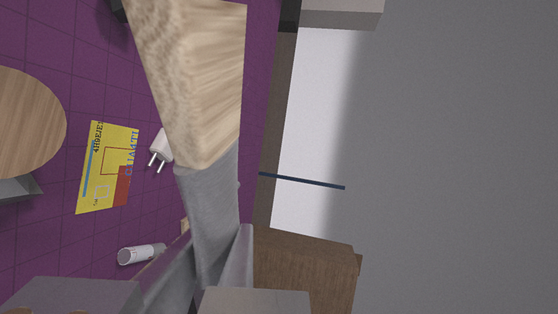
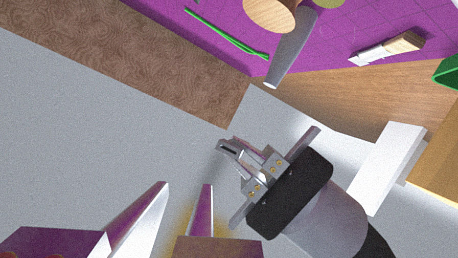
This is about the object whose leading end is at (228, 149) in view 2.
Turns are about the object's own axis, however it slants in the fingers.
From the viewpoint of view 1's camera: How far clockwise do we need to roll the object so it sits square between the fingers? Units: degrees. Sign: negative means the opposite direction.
-14
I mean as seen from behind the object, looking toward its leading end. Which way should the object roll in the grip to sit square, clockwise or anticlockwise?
anticlockwise
